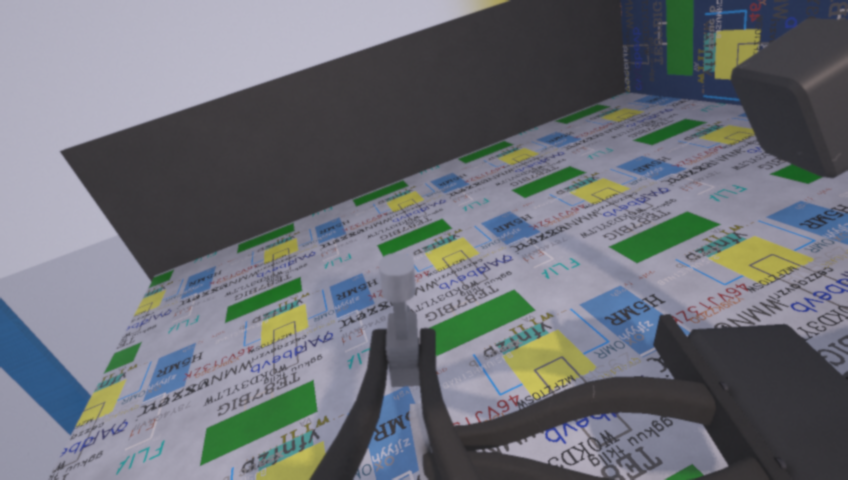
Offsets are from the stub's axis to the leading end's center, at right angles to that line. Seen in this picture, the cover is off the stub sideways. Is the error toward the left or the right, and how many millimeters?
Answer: Toward the left, 2.1 mm
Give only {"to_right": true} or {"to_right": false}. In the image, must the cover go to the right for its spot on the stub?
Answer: {"to_right": true}
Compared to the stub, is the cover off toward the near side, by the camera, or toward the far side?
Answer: Toward the far side, 3.5 mm.
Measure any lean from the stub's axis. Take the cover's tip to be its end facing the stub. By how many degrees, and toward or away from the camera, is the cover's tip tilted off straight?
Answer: 7 degrees, away from the camera.
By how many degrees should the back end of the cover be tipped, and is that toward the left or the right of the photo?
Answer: 3°, toward the left.
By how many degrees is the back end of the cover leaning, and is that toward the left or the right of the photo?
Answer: 3°, toward the right.
